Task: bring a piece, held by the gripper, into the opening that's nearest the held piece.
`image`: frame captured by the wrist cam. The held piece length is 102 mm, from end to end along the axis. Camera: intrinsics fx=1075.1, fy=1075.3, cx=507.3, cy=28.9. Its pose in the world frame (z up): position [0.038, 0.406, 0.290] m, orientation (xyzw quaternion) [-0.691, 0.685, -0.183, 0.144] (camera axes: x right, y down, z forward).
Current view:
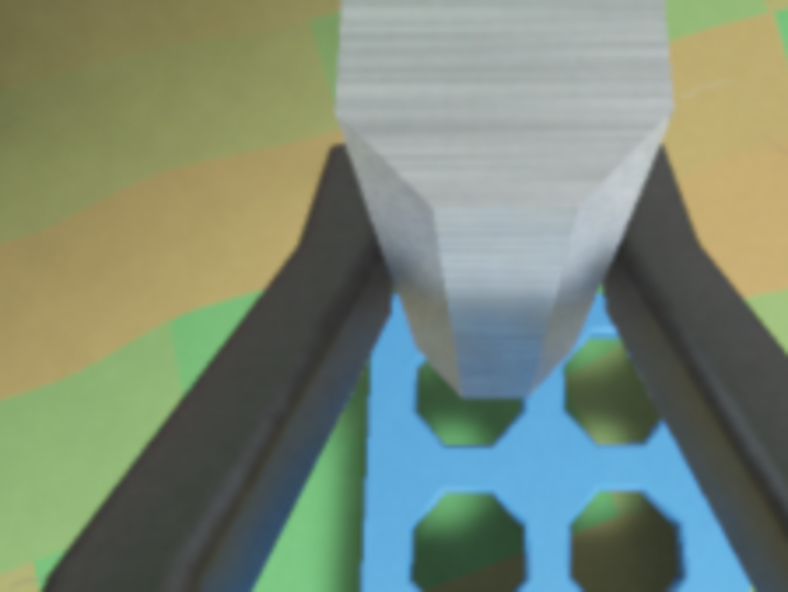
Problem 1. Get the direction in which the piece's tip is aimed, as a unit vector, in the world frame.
[0.01, -0.04, -1.00]
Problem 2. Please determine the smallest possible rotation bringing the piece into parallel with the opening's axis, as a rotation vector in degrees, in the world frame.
[2, 1, 0]
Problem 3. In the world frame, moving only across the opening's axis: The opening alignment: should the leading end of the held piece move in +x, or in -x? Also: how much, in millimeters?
1.8 mm +x
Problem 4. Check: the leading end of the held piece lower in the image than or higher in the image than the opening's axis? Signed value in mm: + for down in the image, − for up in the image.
1.8
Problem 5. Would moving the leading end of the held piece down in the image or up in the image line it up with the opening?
Up
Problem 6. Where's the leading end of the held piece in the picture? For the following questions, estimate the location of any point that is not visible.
[495, 315]
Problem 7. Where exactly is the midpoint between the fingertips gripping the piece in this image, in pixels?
[497, 185]
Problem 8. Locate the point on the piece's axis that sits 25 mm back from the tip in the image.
[496, 279]
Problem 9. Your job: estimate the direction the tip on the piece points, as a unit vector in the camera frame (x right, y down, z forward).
[-0.02, 0.44, 0.90]
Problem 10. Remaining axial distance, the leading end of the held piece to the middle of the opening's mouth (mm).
Unclear from nearly end-on: probably 80 to 108 mm. A side view would settle it.
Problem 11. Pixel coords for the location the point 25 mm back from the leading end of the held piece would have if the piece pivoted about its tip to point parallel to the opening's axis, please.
[503, 277]
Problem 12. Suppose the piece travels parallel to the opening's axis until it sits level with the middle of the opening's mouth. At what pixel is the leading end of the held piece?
[478, 395]
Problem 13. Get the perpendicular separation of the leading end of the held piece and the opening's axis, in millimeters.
2.8
